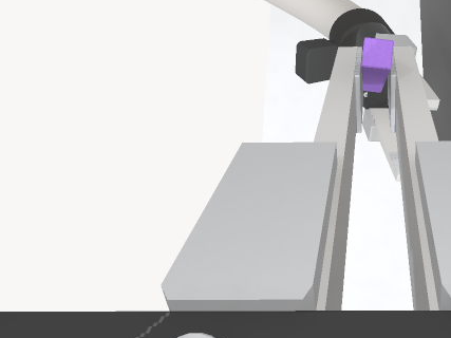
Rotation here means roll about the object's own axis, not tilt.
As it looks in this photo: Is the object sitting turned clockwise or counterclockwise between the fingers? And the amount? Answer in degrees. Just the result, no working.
7° clockwise

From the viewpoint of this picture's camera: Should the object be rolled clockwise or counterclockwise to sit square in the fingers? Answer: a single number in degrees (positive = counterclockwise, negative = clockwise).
7

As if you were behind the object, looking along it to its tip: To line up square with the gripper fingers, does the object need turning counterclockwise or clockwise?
counterclockwise
